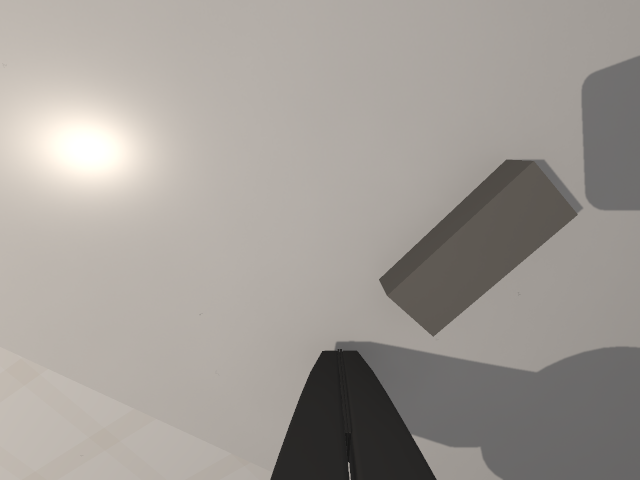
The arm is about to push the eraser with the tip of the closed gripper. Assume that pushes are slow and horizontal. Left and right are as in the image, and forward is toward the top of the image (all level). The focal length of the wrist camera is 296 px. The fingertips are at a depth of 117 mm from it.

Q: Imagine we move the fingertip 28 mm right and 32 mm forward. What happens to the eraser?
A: It slides along with almost no turn.
